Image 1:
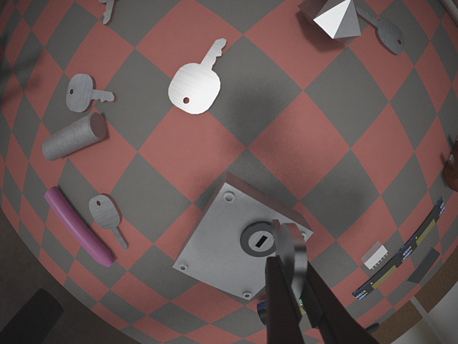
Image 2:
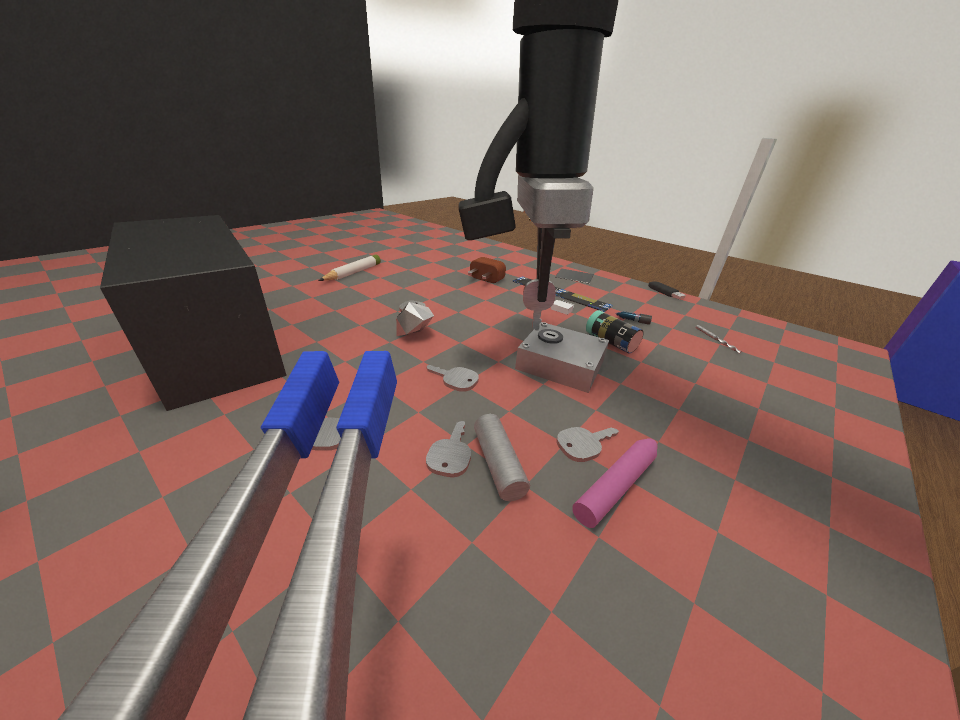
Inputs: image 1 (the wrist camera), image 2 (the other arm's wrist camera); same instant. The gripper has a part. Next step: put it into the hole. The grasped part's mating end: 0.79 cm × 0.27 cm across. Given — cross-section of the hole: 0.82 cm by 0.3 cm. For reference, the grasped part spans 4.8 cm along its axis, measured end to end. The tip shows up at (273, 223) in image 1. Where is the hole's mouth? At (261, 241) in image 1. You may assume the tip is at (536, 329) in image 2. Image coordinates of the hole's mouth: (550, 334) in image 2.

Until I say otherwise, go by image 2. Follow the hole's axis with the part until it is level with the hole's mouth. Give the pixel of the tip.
(536, 331)
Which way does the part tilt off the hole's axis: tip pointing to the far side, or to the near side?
Far side
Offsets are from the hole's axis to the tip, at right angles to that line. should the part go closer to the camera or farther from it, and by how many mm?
closer to the camera, 2 mm
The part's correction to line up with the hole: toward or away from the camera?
Toward
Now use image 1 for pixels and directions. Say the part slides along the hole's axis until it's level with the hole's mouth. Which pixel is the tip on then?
(273, 222)
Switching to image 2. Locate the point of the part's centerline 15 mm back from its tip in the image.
(537, 315)
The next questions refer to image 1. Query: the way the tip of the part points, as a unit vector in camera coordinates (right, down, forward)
[0.06, -0.18, 0.98]
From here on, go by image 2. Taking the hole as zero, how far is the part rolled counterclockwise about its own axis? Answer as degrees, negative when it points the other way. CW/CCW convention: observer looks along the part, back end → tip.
+29
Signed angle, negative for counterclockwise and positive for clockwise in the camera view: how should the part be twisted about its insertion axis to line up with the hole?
29°
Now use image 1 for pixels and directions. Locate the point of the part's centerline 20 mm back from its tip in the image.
(280, 243)
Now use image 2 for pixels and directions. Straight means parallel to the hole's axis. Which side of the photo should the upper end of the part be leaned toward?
The right.
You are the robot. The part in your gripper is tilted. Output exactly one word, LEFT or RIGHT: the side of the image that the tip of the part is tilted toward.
RIGHT
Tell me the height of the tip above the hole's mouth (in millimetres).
2
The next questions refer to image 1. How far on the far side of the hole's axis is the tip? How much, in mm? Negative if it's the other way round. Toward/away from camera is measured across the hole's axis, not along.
-10
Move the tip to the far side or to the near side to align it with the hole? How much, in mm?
10 mm to the far side
